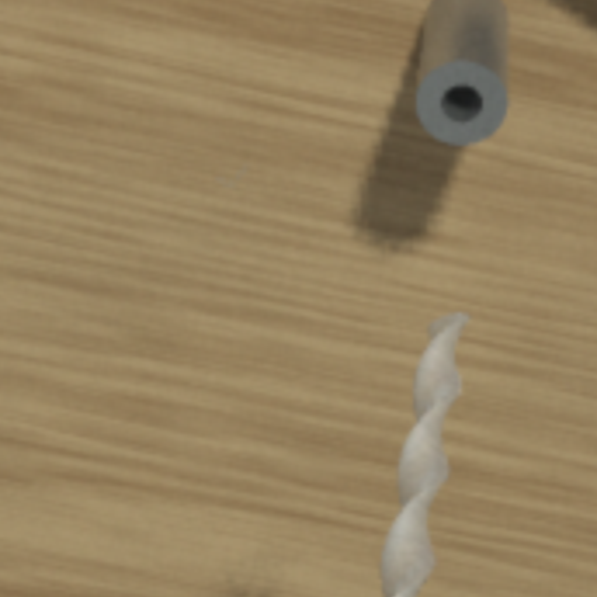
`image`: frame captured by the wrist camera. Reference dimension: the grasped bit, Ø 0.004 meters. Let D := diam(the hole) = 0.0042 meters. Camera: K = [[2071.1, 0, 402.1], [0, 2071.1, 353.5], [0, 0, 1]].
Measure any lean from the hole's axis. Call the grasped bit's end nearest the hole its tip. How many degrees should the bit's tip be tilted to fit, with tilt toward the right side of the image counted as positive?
-4°
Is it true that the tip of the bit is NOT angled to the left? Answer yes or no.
yes
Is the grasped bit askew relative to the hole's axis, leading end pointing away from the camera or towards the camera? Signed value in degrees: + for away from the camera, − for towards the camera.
-8
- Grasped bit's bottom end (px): (448, 323)
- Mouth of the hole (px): (461, 103)
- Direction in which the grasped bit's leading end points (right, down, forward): [0.12, -0.63, 0.77]
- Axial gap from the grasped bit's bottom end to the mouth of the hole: 43 mm
